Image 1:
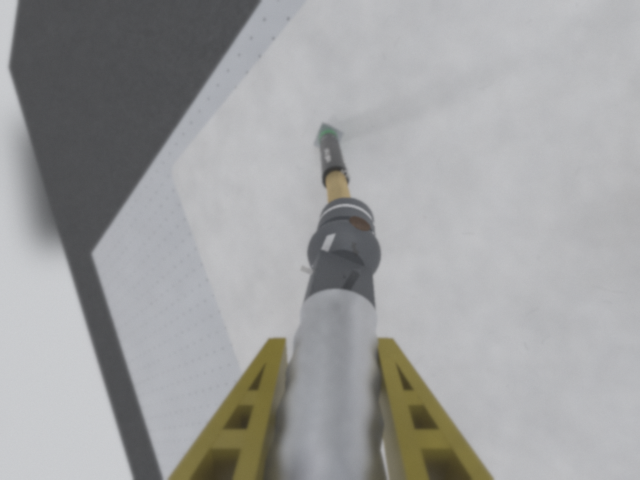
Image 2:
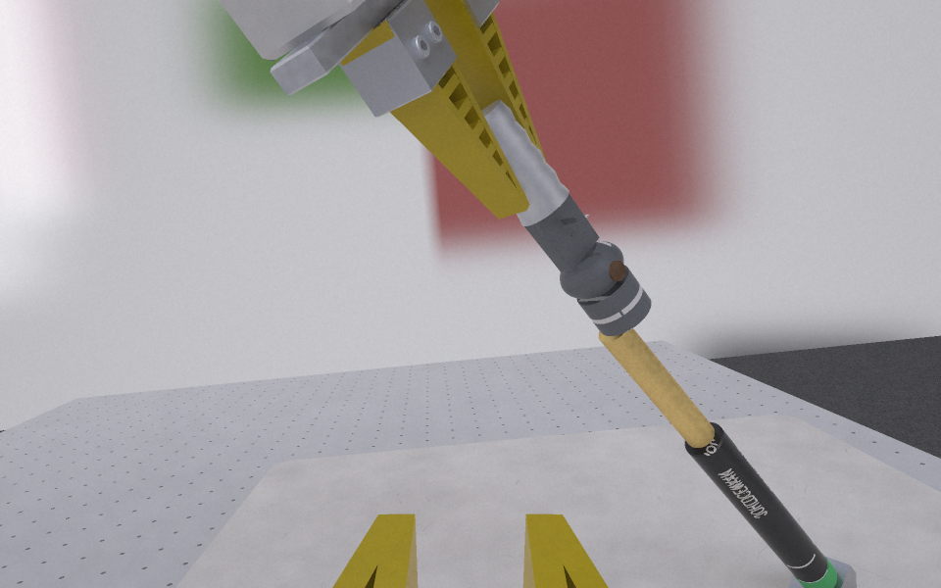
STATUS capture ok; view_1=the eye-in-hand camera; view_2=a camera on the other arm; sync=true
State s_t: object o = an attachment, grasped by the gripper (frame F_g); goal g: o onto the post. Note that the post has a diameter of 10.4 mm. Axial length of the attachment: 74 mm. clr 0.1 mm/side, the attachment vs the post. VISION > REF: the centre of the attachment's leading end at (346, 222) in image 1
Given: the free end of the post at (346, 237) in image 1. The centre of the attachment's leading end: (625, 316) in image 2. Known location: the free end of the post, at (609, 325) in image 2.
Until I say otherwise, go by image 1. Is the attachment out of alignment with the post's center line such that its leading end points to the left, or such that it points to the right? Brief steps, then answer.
Leading end at (346, 222)
50 mm back along its center line: (335, 347)
If it were straight, that would be at (370, 340)
The difference has a component of 35.9 px to the left
At about 5.35 px/mm, that's 35.9 / 5.35 = 6.7 mm
Its back end leans asin(6.7 / 50) = 8° that way, so its leading end points to the right
Answer: Right
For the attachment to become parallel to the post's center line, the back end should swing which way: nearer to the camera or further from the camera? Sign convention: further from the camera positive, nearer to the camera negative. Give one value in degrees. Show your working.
If it were straight, the attachment would be seen about 27° from end-on
It's seen about 28° from end-on
Its back end leans 28 - 27 = 1° further from the camera, so its leading end points nearer to the camera
Answer: -1
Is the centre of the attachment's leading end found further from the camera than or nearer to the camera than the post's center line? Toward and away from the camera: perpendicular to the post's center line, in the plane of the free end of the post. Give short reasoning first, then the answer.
Image 1: leading end at (346, 222), post at (346, 237)
Image 2: leading end at (625, 316), post at (609, 325)
Let g be the gap along the axis, d the offset away from image 1's camera, and s the offset to the right in image 1
s ≈ 1.1 mm
In image 1 it looks -5.0 mm out along the axis: 0.49 g + 0.87 d - 0.01 s = -5.0
In image 2 it looks -0.7 mm out along the axis: 0.81 g + 0.24 d - 0.53 s = -0.7
Solving: g = 1.9 mm, d = -6.8 mm
Answer: Nearer
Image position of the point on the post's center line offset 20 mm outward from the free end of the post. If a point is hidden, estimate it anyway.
(352, 271)
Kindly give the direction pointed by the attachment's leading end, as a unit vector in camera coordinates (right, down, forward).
[0.09, -0.51, 0.86]
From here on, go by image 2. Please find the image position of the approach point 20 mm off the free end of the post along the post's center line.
(573, 283)
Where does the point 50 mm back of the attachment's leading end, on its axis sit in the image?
(530, 187)
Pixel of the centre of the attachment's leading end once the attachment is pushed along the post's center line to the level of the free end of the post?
(628, 319)
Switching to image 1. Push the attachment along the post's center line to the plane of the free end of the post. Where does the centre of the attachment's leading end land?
(346, 219)
